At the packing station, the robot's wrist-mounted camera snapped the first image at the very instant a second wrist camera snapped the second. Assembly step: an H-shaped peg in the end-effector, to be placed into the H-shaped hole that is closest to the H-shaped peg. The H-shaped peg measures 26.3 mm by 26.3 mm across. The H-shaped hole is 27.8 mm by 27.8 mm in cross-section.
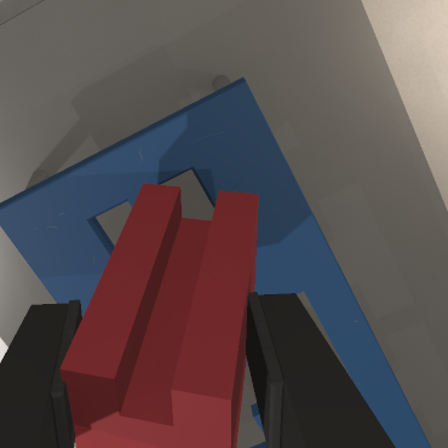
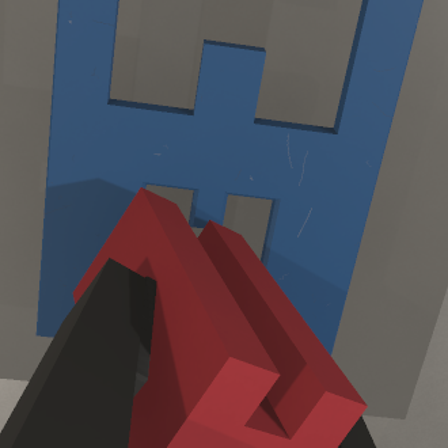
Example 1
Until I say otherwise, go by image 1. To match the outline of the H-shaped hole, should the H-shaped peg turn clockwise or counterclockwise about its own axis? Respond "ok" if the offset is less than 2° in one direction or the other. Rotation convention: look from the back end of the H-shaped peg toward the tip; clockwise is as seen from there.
counterclockwise
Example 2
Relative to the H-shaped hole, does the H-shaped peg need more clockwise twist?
No.
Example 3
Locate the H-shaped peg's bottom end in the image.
(200, 234)
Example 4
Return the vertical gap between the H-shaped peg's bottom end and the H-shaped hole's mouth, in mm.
5.5 mm
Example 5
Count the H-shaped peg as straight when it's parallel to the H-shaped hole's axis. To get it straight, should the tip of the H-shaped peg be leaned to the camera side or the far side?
Lean it 8° to the far side.
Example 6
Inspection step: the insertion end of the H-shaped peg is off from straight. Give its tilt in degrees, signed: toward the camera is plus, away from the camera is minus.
8°
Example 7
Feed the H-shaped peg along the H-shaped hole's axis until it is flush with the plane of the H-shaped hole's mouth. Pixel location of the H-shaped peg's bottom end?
(198, 222)
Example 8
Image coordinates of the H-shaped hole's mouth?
(167, 239)
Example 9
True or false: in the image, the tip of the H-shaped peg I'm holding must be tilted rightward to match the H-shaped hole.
False
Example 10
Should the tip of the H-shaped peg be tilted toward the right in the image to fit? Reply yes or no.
no
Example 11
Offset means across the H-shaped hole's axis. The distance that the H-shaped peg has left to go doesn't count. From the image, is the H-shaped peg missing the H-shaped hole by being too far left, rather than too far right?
No
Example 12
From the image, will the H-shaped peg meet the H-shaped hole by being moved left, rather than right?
Yes
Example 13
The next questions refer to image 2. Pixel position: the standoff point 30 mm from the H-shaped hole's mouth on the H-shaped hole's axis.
(204, 342)
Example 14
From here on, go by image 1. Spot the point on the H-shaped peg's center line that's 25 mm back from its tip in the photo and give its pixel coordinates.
(179, 316)
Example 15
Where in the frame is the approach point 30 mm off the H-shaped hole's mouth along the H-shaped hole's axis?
(173, 321)
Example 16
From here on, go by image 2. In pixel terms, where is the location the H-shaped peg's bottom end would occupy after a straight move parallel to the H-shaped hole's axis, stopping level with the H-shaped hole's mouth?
(160, 249)
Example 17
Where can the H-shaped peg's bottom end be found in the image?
(159, 262)
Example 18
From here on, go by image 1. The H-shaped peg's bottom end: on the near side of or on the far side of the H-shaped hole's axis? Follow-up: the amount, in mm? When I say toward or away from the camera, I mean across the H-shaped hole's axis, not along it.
near side, 4.0 mm
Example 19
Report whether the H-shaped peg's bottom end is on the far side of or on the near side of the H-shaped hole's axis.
near side
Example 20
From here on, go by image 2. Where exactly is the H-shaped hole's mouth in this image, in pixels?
(202, 251)
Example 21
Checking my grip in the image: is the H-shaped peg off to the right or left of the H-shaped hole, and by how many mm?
Left, 9.0 mm
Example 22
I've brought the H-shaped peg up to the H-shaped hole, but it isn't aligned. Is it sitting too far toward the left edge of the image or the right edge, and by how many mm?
The left edge, 9.0 mm
